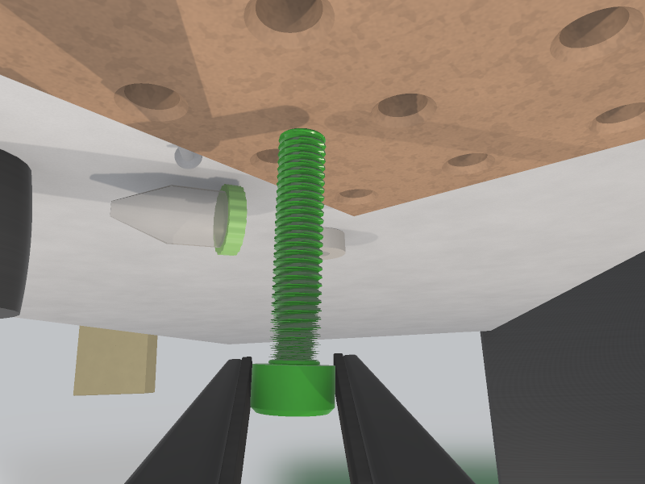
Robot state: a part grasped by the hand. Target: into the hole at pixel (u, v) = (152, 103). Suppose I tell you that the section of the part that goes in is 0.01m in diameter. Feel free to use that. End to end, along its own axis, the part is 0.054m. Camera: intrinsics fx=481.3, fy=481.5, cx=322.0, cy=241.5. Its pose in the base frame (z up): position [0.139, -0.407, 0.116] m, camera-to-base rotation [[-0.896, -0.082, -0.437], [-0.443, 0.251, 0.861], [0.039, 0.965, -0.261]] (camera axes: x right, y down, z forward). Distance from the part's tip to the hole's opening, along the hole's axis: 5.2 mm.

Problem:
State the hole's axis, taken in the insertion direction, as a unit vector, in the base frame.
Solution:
[0.00, 0.00, -1.00]
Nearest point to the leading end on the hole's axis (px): x=150, y=127
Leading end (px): x=302, y=138
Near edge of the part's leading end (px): x=306, y=127
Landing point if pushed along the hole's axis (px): x=301, y=115
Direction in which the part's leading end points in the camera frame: [0.02, -0.97, 0.23]
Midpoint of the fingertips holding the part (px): x=293, y=369
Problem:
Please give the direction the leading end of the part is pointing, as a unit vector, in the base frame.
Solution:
[-0.04, -0.06, -1.00]
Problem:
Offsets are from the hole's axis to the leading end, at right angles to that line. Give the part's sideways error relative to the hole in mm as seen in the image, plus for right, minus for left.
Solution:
+30.0 mm
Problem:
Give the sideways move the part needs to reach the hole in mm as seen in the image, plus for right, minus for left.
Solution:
-30.0 mm
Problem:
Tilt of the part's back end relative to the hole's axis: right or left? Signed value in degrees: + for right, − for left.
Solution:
-3
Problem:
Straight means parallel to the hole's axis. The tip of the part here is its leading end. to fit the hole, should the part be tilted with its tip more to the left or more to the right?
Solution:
left
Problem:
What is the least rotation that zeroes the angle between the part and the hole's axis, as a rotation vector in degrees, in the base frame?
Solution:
[3, -2, 0]
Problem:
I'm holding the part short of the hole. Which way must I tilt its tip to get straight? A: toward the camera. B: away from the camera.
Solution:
B
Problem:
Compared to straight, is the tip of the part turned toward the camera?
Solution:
Yes
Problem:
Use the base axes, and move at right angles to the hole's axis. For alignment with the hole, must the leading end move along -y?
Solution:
No
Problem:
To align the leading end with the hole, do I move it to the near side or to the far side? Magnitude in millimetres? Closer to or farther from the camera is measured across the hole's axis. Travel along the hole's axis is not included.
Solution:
0.8 mm to the near side
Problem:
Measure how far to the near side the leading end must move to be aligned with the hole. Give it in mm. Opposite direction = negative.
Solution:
0.8
